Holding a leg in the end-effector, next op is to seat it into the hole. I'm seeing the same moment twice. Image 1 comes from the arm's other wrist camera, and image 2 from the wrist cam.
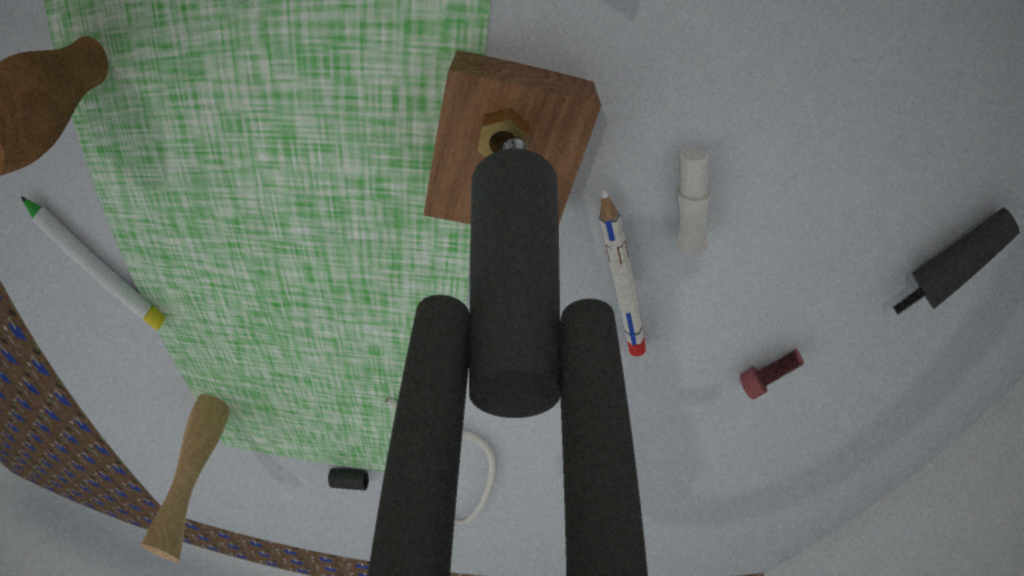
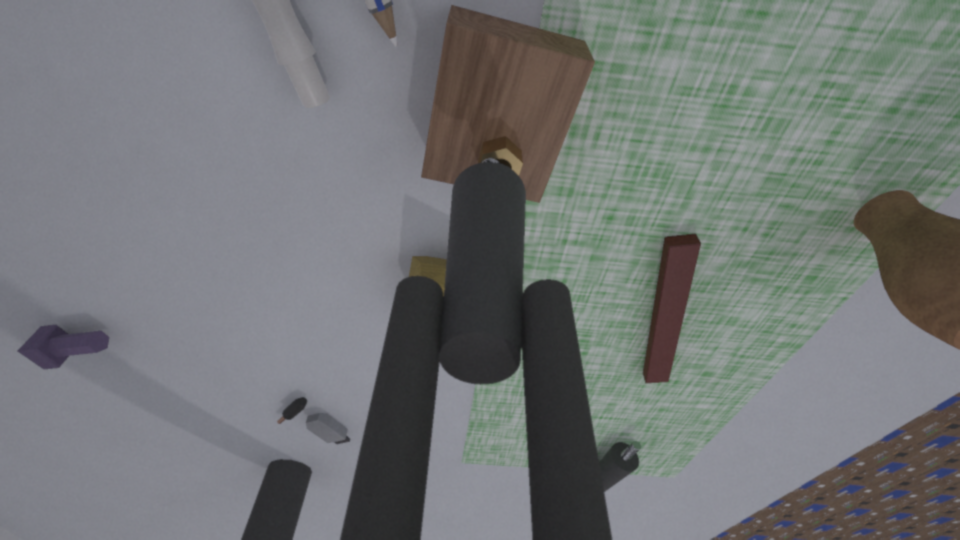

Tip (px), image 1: (514, 147)
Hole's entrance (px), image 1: (503, 143)
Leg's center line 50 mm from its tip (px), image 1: (514, 248)
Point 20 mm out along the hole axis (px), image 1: (500, 173)
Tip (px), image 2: (490, 167)
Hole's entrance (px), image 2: (499, 169)
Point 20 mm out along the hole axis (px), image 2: (500, 198)
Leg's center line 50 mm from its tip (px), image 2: (486, 244)
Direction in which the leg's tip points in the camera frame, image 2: [0.04, -0.64, 0.77]
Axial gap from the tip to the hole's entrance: 0.6 mm
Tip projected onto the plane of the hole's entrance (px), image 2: (490, 166)
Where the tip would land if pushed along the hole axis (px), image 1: (514, 147)
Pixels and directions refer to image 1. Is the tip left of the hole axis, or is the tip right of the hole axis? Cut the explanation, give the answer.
Right
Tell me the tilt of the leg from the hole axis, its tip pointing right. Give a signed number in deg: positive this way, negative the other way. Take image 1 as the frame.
-1
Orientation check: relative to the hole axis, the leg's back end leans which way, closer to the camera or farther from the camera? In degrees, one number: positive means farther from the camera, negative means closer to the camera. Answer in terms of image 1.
+3
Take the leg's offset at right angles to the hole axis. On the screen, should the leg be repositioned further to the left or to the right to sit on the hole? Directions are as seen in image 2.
It should be repositioned further to the right.
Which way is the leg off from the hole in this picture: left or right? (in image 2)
left
